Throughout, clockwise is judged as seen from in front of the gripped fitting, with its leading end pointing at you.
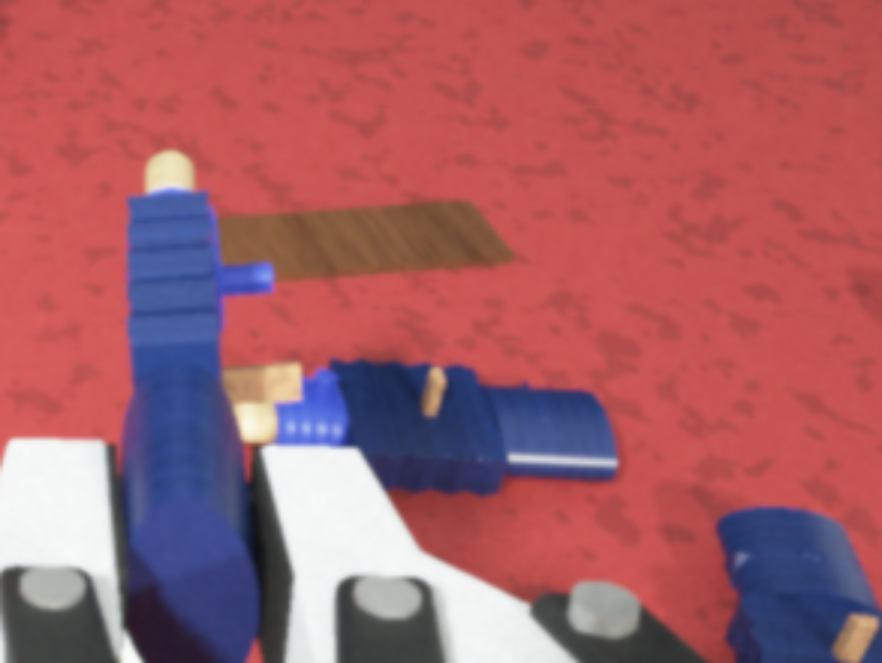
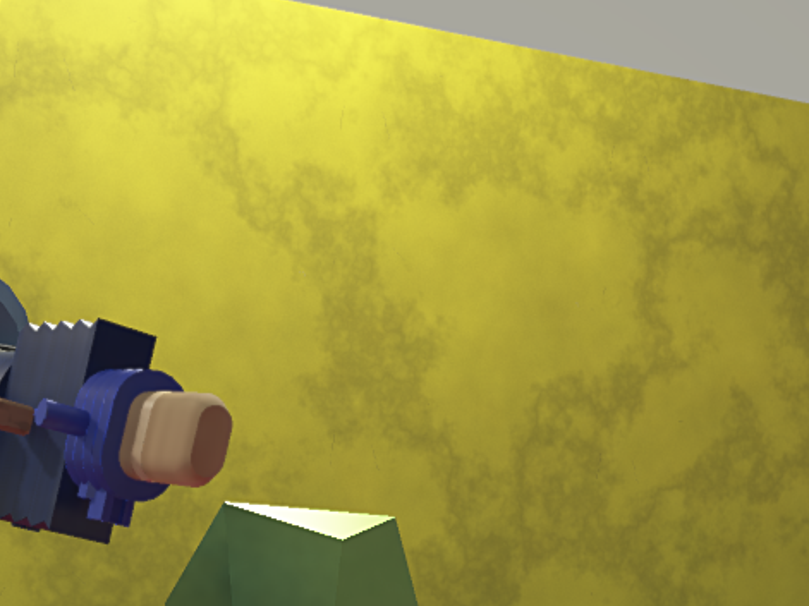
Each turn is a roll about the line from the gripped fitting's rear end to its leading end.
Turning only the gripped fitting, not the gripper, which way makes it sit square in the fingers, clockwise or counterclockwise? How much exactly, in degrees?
counterclockwise, 8°

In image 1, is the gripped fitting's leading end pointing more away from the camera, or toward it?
away

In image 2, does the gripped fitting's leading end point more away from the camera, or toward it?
toward
